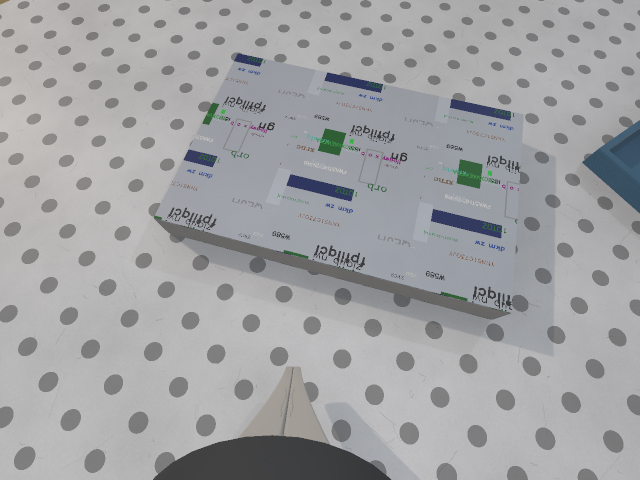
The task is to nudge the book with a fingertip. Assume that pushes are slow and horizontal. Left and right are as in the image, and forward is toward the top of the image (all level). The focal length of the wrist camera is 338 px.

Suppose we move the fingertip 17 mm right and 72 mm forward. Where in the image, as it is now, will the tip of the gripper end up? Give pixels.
[330, 224]

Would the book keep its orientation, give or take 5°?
Yes.

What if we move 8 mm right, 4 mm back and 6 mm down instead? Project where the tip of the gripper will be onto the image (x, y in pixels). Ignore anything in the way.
[312, 381]
